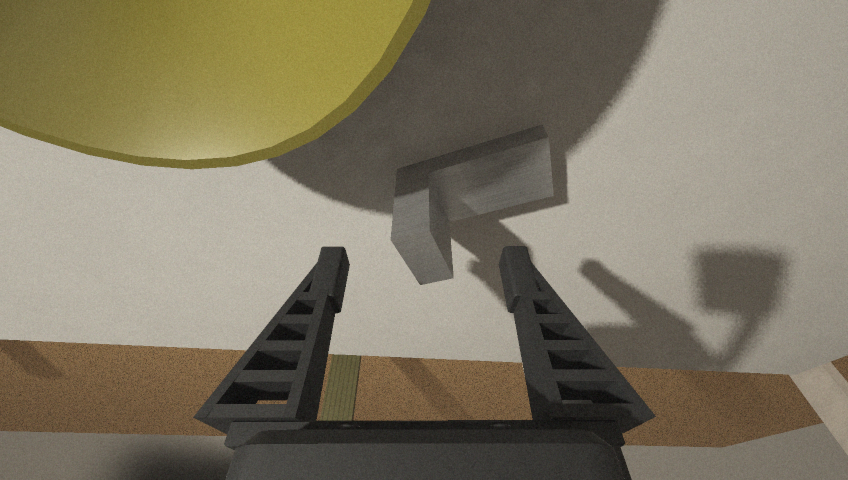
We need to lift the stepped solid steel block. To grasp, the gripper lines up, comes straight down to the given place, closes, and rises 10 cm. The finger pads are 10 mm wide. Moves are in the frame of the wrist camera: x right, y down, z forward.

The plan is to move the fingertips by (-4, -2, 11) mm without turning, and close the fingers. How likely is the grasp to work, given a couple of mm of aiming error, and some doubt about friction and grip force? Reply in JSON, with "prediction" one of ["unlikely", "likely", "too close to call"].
{"prediction": "likely"}

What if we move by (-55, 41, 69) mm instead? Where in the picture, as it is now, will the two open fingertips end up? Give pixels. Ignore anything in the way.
(285, 316) and (386, 315)

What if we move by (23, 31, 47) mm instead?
(409, 307) and (522, 306)

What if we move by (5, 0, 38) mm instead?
(374, 252) and (493, 252)

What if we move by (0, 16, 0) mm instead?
(347, 295) and (500, 295)
